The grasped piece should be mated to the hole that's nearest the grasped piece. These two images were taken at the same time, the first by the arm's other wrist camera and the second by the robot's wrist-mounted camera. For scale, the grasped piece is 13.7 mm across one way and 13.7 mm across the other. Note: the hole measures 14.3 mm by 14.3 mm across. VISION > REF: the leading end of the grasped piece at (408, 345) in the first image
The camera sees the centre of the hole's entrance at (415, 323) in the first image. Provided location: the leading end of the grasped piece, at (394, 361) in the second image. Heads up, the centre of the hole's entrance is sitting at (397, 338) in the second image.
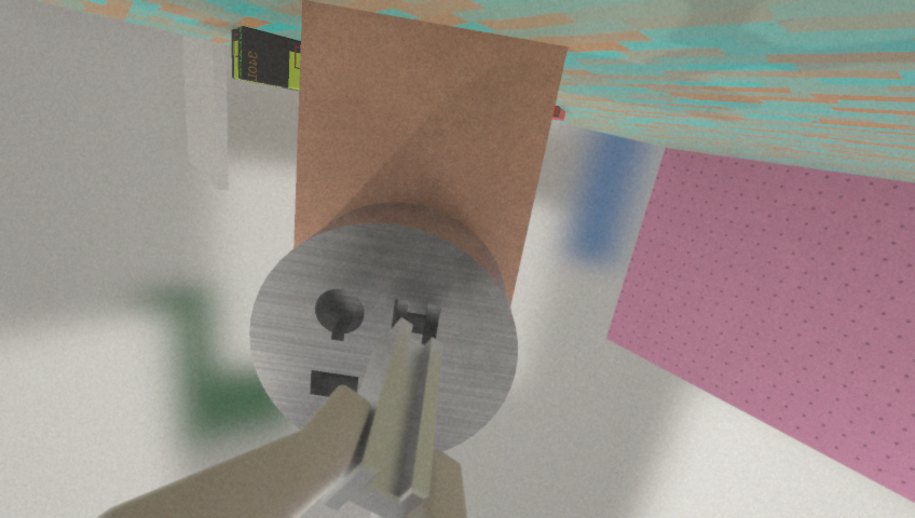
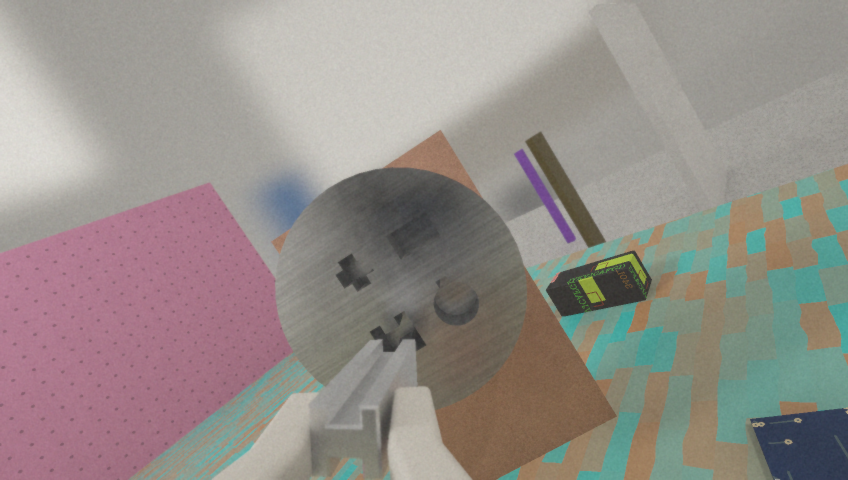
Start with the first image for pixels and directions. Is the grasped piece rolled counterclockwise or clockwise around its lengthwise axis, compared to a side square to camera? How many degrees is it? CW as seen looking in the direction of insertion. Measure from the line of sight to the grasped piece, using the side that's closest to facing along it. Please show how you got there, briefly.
Across its tip, its midline runs from (388, 333) to (426, 357)
Square to the camera, that would run from (385, 341) to (430, 350)
So it's rolled about 25° clockwise
So: 25 deg clockwise
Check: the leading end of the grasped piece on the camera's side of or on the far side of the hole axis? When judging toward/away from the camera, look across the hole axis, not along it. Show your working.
The first image: tip at (408, 345), hole at (415, 323)
The second image: tip at (394, 361), hole at (397, 338)
Let g be the gap along the axis, d the offset away from the first image's camera, and s the offset to the right in the first image
s ≈ -0.3 mm
In the first image it looks 6.3 mm out along the axis: 0.47 g + 0.88 d = 6.3
In the second image it looks 6.7 mm out along the axis: 0.39 g - 0.66 d + 0.64 s = 6.7
Solving: g = 15.6 mm, d = -1.2 mm
So: Camera's side
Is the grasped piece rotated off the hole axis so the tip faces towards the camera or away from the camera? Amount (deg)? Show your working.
If it were straight, the grasped piece would be seen about 31° from end-on
It's seen about 39° from end-on
Its tail end leans 39 - 31 = 8° away from the camera, so its tip points towards the camera
So: 8 deg towards
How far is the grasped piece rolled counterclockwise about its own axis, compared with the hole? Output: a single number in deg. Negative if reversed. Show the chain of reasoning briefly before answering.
Across its tip, its midline runs from (388, 333) to (426, 357)
Matched to the hole, that would run from (385, 342) to (431, 349)
So it's rolled about 29° clockwise
So: -29
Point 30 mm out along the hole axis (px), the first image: (400, 381)
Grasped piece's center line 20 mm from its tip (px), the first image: (396, 401)
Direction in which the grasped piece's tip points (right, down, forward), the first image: [0.03, -0.43, 0.90]
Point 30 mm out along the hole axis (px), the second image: (383, 383)
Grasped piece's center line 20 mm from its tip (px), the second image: (376, 389)
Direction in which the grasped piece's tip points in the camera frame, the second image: [0.13, -0.02, 0.99]
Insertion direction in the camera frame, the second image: [0.05, -0.13, 0.99]
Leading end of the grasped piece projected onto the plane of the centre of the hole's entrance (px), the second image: (400, 341)
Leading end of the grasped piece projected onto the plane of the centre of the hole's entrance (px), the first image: (414, 319)
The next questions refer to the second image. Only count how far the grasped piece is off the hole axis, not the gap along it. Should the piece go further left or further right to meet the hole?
left
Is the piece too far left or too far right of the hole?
right
